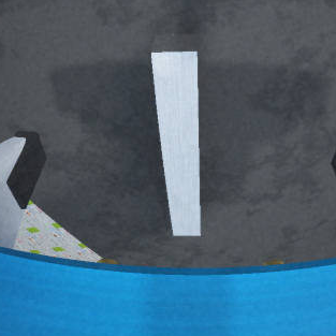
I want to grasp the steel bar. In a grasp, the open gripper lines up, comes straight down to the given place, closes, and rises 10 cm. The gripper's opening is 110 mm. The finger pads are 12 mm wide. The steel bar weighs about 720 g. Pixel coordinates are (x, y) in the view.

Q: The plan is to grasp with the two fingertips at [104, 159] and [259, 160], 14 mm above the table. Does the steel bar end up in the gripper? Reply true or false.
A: true
